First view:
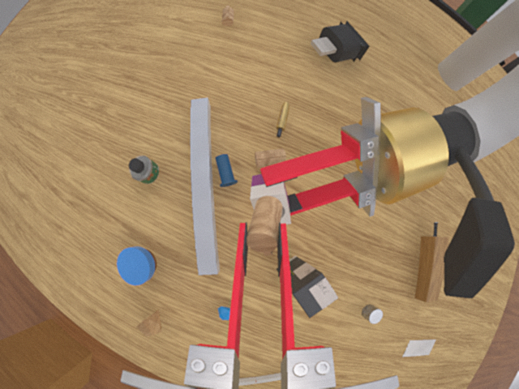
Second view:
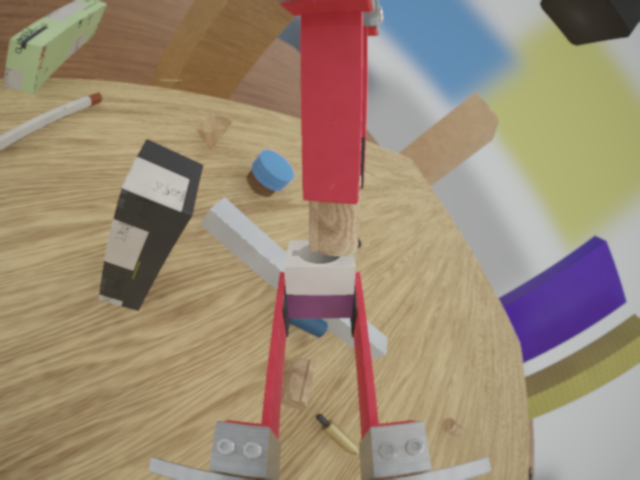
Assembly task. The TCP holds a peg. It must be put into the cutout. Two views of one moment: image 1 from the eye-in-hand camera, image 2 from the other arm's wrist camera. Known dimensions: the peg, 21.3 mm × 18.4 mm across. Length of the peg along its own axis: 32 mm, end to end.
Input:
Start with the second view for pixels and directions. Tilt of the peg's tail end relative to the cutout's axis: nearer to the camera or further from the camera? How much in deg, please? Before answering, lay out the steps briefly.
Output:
If it were straight, the peg would be seen about 61° from end-on
It's seen about 70° from end-on
Its tail end leans 70 - 61 = 9° further from the camera, so its tip points nearer to the camera
=> further, 9 deg
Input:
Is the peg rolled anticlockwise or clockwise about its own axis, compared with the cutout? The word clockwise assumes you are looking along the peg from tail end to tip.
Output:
anticlockwise
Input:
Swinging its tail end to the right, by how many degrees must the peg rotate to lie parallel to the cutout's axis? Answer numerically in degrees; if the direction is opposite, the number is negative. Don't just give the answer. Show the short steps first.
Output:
Tip at (336,248)
20 mm back along its center line: (338,203)
If it were straight, that would be at (338,205)
The difference has a component of 0.3 px to the right
At about 2.4 px/mm, that's 0.3 / 2.4 = 0.1 mm
Its tail end leans asin(0.1 / 20) = 0° that way
=> 0
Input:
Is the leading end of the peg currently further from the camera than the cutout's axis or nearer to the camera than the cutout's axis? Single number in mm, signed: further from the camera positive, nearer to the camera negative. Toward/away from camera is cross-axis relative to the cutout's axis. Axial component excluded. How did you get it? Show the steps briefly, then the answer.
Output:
The second view: tip at (336,248), cutout at (319,252)
The first view: tip at (269,206), cutout at (271,212)
Let g be the gap along the axis, d the offset away from the second view's camera, and s the offset to the right in the second view
s ≈ 7.4 mm
In the second view it looks 1.9 mm out along the axis: 0.87 g + 0.49 d - 0.02 s = 1.9
In the first view it looks -1.7 mm across the axis (right is positive): -0.99 d - 0.15 s = -1.7
Solving: g = 2.0 mm, d = 0.6 mm
=> 0.6
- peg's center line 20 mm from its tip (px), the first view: (264,227)
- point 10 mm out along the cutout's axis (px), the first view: (271,222)
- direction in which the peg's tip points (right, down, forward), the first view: [0.17, -0.63, 0.76]
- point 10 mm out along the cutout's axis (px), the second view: (319,232)
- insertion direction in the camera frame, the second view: [0.00, 0.89, 0.45]
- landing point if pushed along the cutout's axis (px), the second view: (336,252)
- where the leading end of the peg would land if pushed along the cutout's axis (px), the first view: (269,204)
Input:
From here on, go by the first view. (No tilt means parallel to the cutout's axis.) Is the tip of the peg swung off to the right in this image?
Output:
Yes.
